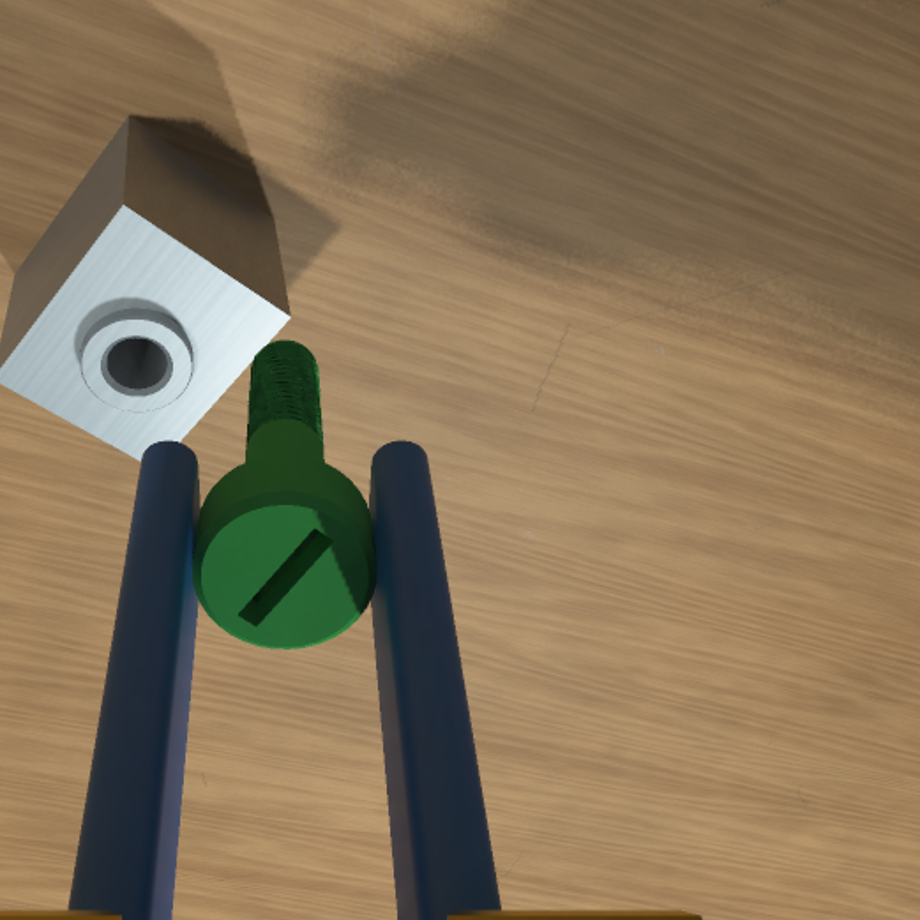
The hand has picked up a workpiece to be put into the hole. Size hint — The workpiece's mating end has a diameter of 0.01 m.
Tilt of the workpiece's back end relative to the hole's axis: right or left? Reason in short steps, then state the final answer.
Leading end at (284, 370)
50 mm back along its center line: (284, 545)
If it were straight, that would be at (322, 615)
The difference has a component of 37.9 px left
At about 9.15 px/mm, that's 37.9 / 9.15 = 4.1 mm
Its back end leans asin(4.1 / 50) = 5° that way, so its leading end points right
Final answer: Left
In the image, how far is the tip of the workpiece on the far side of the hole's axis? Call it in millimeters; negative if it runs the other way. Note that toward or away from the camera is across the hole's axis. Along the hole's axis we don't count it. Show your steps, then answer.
Leading end at (284, 370), hole at (136, 366)
Gap along the axis ≈ 45.1 mm
Pushed straight in, it lands at (263, 231)
Its miss has a component of 131.2 px to the near side
Scale that way ≈ 4.82 px/mm
Offset = 131.2 / 4.82 = 27.2 mm
Final answer: -27.2
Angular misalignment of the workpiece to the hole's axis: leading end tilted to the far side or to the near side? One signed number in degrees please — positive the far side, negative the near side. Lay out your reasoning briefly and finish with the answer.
If it were straight, the workpiece would be seen about 33° from end-on
It's seen about 22° from end-on
Its back end leans 33 - 22 = 11° to the near side, so its leading end points to the far side
Final answer: +11
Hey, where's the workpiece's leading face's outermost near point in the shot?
(285, 339)
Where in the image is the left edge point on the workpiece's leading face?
(251, 370)
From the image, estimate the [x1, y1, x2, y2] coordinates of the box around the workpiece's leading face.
[251, 339, 317, 400]
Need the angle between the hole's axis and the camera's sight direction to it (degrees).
33
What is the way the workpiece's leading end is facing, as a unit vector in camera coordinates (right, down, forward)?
[0.00, -0.47, 0.88]
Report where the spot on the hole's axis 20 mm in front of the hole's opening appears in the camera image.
(134, 428)
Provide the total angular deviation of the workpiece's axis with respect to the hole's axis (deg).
12
